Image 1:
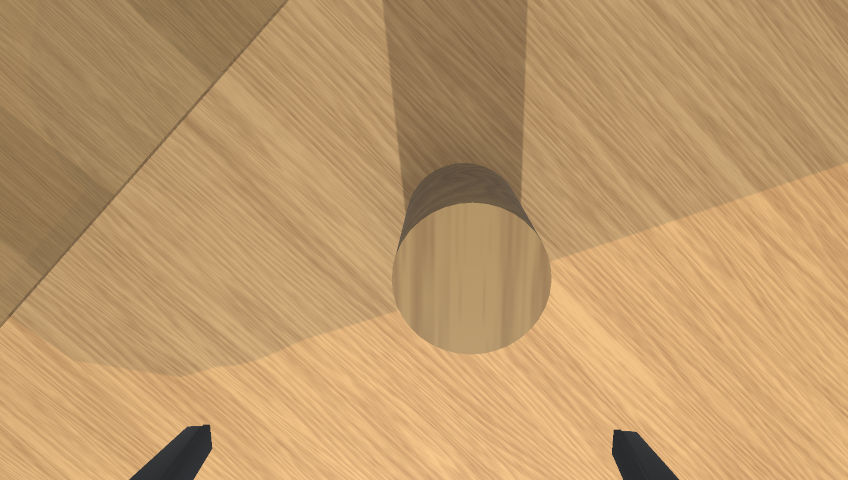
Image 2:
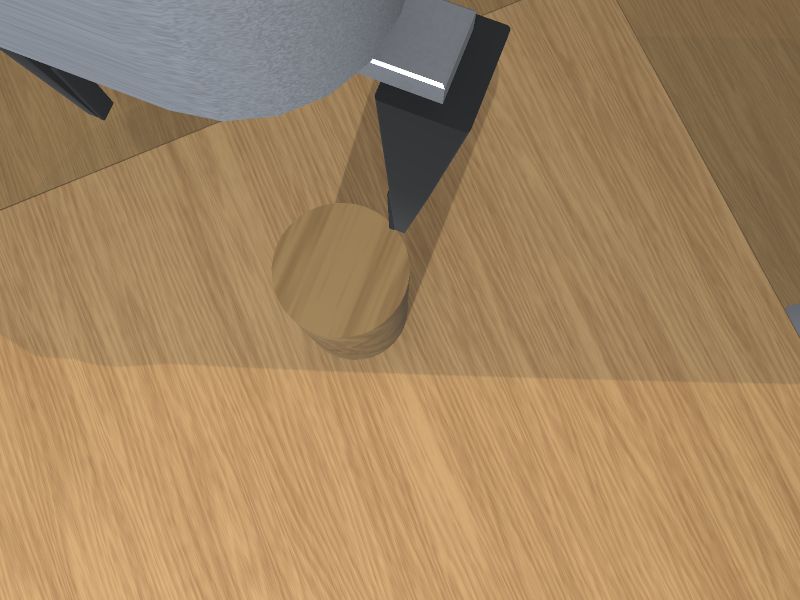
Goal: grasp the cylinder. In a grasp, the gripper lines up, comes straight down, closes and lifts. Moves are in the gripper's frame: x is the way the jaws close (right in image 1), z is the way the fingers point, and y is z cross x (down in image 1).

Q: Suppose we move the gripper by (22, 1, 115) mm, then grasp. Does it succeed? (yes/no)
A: no

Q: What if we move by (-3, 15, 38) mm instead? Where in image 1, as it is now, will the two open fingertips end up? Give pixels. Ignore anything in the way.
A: (248, 411) and (565, 415)
